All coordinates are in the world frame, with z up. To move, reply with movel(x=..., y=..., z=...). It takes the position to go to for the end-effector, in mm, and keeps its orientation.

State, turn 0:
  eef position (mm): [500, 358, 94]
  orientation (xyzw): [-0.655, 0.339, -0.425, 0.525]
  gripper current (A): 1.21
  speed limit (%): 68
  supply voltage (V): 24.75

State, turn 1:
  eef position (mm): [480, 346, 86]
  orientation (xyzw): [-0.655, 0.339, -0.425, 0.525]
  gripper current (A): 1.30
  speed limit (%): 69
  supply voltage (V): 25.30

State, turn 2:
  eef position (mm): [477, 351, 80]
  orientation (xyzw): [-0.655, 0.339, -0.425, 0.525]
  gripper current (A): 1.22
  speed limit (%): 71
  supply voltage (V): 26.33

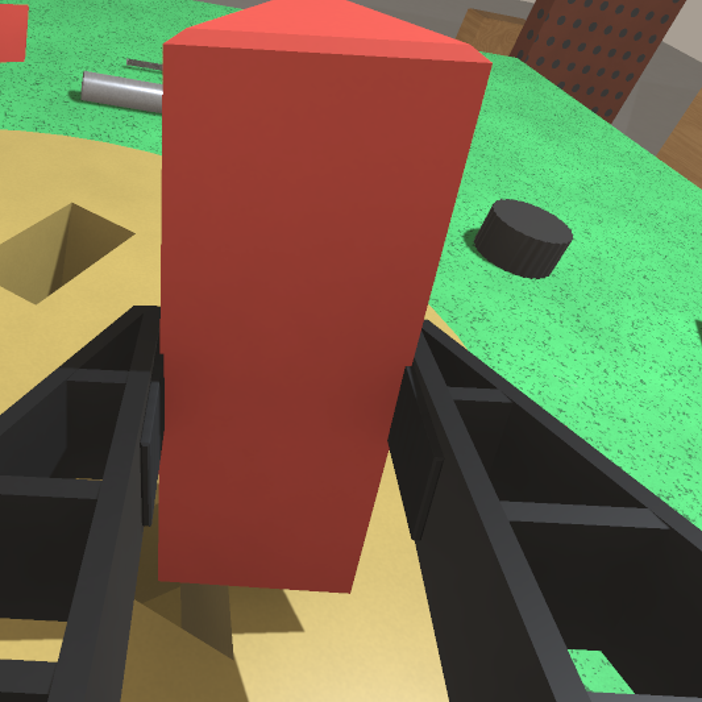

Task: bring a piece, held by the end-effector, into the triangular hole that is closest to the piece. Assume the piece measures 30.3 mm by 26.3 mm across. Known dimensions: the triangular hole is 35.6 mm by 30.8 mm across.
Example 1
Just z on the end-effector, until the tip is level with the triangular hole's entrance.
movel(x=477, y=351, z=74)
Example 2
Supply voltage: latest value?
26.33 V
